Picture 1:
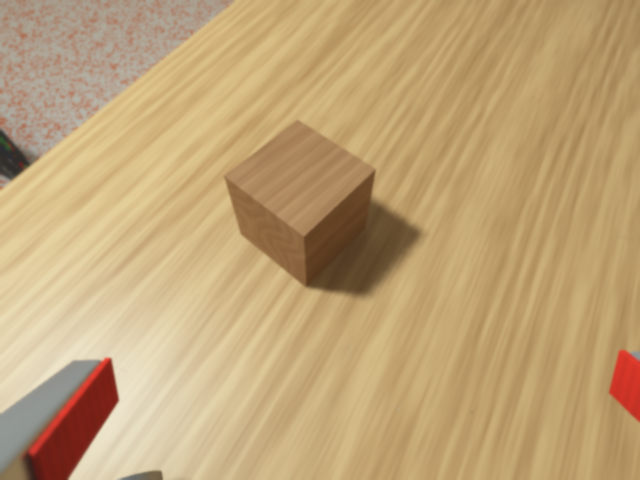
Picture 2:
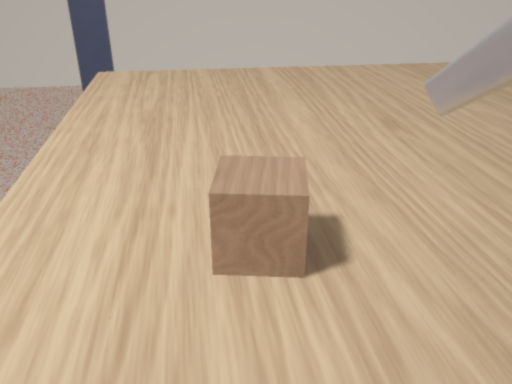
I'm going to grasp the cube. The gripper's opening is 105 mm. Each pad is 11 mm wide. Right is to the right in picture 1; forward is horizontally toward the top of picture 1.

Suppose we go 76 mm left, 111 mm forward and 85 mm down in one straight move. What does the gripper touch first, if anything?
The cube
